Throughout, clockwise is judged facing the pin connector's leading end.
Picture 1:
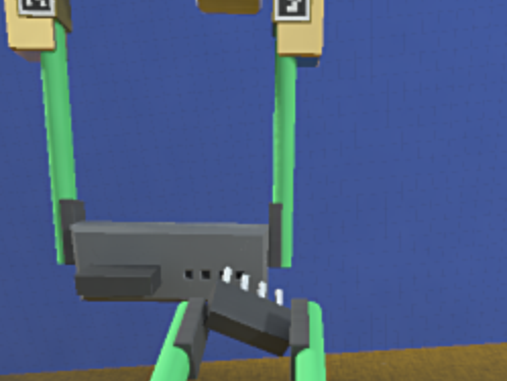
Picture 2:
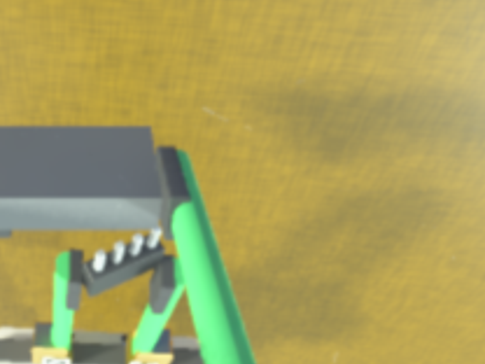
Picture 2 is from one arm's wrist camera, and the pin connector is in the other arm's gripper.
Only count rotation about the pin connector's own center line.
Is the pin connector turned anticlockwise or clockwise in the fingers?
Anticlockwise
